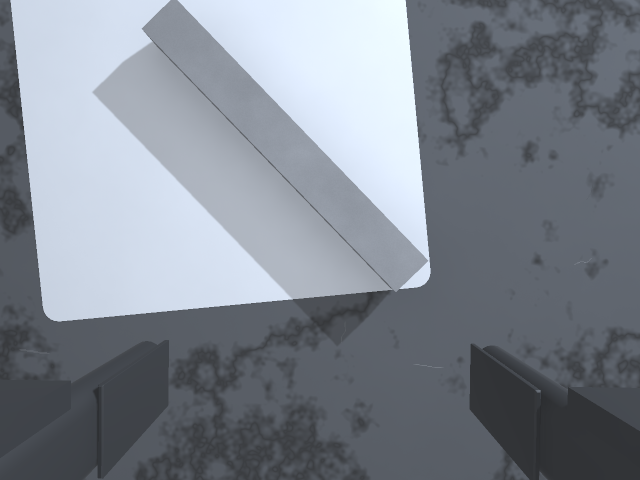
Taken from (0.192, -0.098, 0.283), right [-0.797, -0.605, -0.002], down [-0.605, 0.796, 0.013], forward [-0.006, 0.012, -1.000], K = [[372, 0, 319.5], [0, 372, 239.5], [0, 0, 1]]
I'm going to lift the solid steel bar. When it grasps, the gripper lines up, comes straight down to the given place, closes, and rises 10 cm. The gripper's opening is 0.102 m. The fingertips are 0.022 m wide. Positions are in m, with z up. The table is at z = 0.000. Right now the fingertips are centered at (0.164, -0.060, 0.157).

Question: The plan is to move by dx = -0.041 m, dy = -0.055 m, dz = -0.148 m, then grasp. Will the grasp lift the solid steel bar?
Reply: No

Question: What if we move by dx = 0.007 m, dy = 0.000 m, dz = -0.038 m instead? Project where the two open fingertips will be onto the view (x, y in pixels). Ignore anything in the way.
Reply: (192, 331) and (423, 334)

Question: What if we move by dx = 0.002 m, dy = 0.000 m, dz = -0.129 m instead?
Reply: (243, 301) and (392, 303)

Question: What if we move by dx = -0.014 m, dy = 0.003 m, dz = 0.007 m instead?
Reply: (190, 415) and (509, 419)

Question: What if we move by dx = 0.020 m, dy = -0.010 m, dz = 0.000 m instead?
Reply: (140, 314) and (441, 318)
